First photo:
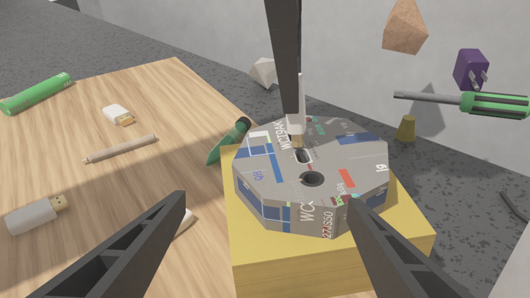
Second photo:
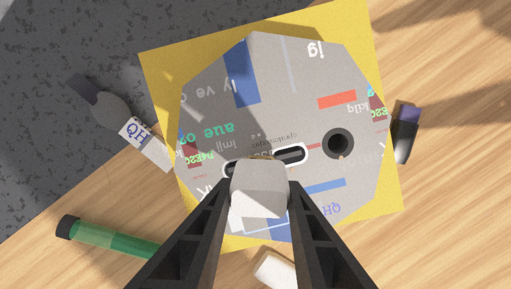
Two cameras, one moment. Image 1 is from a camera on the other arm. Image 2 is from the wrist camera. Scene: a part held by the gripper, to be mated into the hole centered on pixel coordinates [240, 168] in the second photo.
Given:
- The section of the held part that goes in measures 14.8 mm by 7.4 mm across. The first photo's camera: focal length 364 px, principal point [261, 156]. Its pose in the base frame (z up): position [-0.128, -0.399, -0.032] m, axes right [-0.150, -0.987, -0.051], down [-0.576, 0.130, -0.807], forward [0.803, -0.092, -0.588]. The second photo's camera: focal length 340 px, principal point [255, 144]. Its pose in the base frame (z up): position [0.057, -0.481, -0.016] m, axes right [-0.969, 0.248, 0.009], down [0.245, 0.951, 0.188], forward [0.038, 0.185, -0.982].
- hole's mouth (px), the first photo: [294, 136]
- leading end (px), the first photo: [297, 141]
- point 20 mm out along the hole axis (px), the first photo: [294, 110]
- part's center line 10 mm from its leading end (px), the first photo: [297, 128]
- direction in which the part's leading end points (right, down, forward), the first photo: [0.11, 0.83, 0.55]
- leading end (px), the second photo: [260, 163]
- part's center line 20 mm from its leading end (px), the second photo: [260, 179]
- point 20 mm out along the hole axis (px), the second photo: [238, 181]
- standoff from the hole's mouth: 2.2 mm
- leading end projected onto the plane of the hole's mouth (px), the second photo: [260, 162]
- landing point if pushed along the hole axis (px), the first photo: [297, 144]
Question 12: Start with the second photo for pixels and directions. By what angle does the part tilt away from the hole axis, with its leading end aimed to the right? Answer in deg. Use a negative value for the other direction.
2
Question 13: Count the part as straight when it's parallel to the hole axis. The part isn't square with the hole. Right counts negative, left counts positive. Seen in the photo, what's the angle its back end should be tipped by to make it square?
-2°
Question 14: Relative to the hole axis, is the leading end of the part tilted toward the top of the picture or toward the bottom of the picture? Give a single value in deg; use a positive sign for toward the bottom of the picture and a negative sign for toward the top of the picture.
-4
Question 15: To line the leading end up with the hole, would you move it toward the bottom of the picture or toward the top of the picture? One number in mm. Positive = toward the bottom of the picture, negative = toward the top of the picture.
2.7
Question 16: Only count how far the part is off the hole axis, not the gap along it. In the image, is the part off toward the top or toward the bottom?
Top
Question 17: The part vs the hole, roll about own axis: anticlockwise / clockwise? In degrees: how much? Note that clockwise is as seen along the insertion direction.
clockwise, 17 degrees
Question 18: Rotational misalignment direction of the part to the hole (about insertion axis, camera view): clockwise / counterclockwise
clockwise
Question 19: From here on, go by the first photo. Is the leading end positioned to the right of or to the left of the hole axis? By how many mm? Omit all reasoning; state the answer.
right, 2.5 mm
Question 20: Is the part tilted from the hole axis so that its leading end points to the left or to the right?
right
